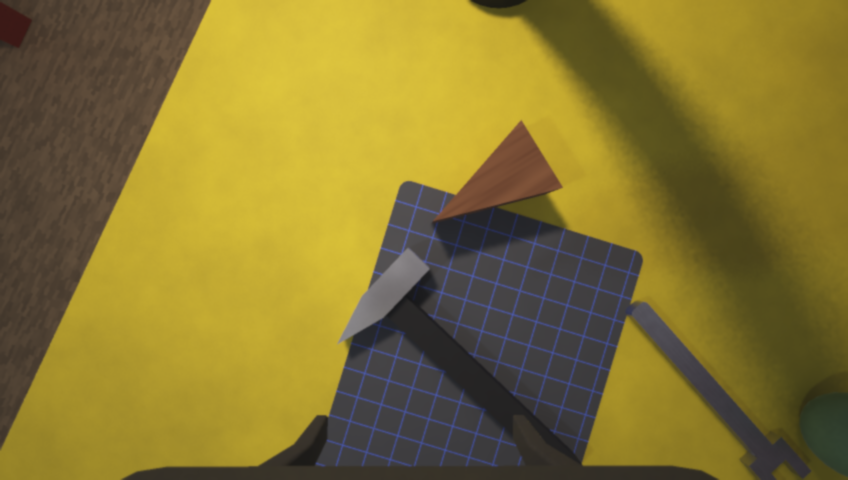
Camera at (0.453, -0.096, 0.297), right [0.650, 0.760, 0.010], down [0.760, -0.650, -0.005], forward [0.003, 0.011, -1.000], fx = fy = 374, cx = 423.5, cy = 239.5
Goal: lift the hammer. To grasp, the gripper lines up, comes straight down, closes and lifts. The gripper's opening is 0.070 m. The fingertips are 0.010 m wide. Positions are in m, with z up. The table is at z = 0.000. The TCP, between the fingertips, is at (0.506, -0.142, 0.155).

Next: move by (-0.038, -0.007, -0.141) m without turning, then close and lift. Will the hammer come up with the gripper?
Yes.
